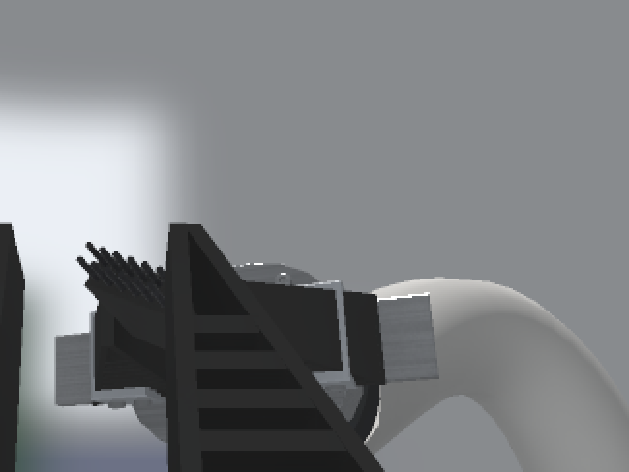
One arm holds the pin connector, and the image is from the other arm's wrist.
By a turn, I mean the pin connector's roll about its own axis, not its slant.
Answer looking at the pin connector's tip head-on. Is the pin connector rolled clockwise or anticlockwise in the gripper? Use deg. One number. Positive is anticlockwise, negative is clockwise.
-28
